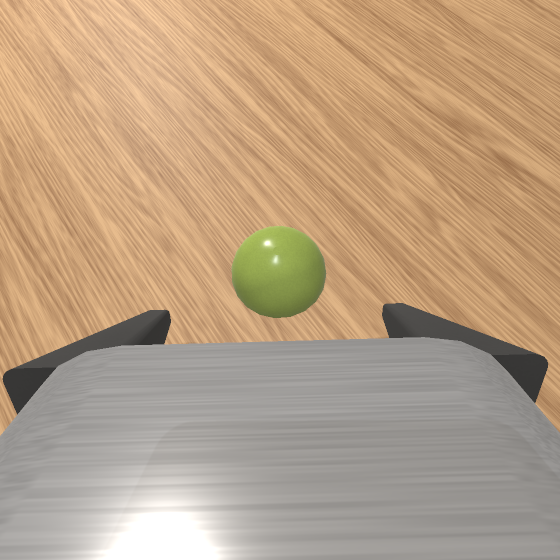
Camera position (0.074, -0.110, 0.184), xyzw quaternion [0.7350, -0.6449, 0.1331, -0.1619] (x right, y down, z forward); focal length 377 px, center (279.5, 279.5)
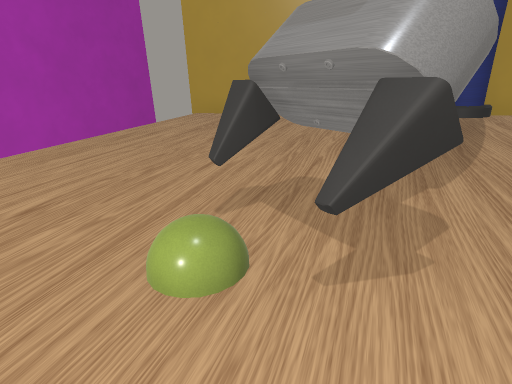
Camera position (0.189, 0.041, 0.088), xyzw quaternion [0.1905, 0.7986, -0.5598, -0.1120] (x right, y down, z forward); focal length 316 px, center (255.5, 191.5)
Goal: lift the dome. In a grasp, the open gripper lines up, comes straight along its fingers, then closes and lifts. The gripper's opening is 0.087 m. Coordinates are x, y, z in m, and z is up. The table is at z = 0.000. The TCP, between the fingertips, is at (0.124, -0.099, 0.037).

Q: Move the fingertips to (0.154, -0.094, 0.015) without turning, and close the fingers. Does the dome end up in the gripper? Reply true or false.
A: false

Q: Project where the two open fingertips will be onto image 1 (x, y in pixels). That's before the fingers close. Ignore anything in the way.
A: (187, 271) and (363, 266)
